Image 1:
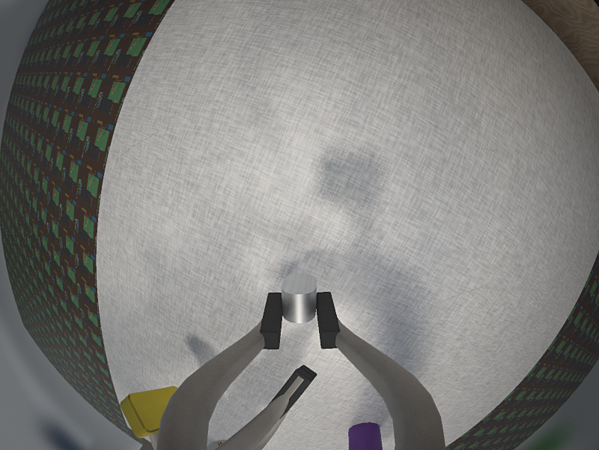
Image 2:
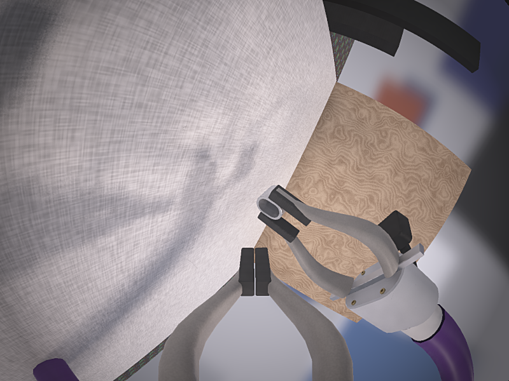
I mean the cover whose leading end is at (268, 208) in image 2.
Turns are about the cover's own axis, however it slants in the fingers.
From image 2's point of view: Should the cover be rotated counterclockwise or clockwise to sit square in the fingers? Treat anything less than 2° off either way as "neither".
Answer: Clockwise
